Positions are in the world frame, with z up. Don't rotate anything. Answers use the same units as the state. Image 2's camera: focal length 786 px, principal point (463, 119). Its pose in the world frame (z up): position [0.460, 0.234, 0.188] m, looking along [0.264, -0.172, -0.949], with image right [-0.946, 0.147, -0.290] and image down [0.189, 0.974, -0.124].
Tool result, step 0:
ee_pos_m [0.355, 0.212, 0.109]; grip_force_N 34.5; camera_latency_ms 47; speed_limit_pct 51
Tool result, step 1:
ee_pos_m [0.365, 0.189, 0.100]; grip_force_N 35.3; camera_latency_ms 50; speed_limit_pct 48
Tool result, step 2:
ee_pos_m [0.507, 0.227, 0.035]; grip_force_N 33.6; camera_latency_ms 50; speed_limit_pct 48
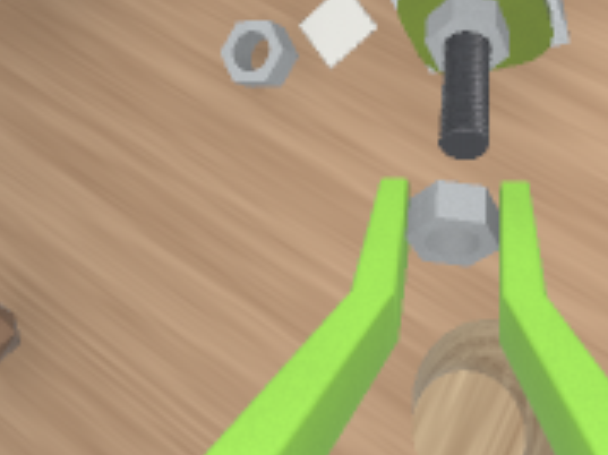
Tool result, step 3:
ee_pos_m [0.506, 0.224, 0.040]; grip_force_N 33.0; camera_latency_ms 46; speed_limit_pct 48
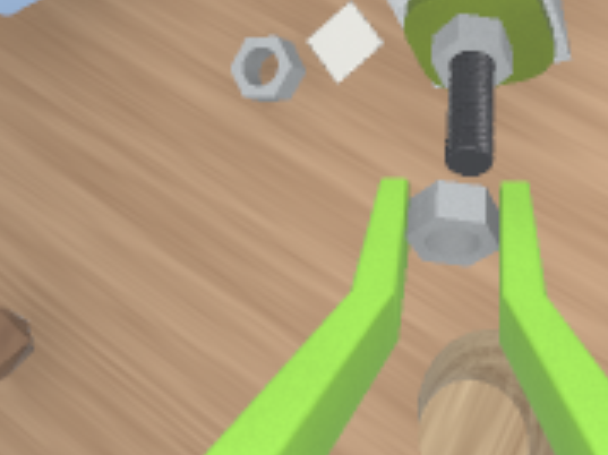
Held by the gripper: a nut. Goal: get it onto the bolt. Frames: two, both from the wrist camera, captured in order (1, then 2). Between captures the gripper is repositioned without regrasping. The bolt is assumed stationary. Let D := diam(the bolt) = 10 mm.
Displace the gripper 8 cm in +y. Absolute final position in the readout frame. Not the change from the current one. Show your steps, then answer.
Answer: Now at [0.506, 0.224, 0.040]
Move by [0.000, 0.080, 0.000]
x: 0.506 + 0.000 = 0.506
y: 0.224 + 0.080 = 0.304
z: 0.040 + 0.000 = 0.040
Answer: [0.506, 0.304, 0.040]

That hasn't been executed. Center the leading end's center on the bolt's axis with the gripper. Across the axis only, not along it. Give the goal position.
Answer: [0.503, 0.223, 0.041]
